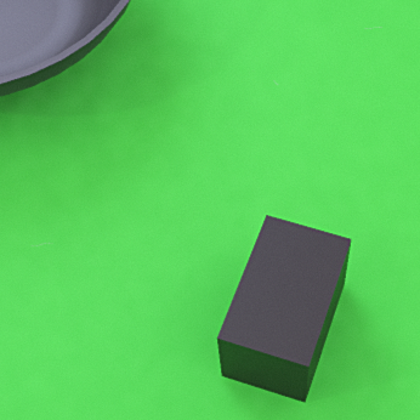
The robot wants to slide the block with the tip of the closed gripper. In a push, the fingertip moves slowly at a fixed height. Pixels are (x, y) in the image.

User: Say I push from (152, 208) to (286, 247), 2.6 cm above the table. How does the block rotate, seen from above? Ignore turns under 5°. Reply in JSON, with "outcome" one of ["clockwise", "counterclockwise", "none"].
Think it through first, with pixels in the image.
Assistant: In the image, it goes mostly right.
The center of mass is at (285, 308). Projected to the push's height, it's at (286, 294).
The push's line passes above the center of mass.
Pushing right, above the center of mass, turns it clockwise.
Answer: {"outcome": "clockwise"}
